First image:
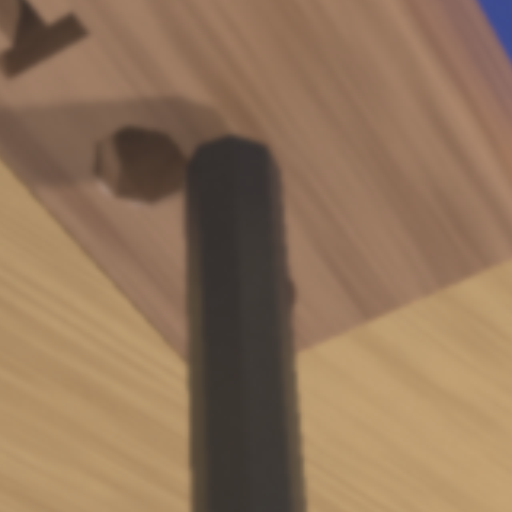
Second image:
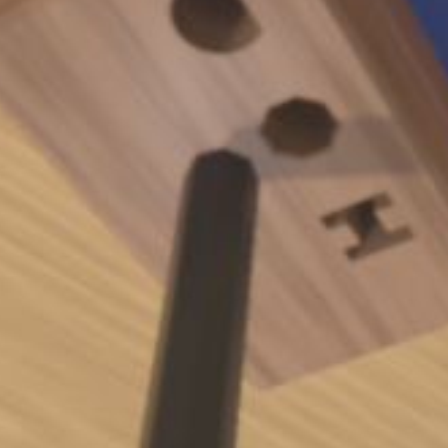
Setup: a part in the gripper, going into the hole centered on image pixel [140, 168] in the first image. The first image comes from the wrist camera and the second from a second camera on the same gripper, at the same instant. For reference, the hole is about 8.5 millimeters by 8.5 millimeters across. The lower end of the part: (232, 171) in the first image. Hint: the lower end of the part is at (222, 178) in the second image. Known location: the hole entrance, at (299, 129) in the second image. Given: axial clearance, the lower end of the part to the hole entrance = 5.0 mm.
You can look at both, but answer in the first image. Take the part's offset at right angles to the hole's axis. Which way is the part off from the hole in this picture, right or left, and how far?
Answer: Right, 8 mm
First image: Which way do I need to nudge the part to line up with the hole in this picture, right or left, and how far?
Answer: Left, 8 mm
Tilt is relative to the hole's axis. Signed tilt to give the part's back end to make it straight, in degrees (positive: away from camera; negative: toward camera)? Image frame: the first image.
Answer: -6°
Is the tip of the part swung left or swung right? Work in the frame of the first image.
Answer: It's swung left.
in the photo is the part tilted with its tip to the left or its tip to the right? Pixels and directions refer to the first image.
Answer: left
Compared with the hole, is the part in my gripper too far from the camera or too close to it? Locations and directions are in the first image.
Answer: It's too close to the camera.
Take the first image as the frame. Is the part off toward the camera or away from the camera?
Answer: toward the camera
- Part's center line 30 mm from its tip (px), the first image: (245, 433)
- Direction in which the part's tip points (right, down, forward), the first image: [-0.08, -0.82, 0.57]
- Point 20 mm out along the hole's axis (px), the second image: (303, 251)
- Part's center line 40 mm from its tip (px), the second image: (189, 430)
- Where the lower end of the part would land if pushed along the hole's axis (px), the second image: (223, 150)
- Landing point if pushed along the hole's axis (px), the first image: (233, 138)
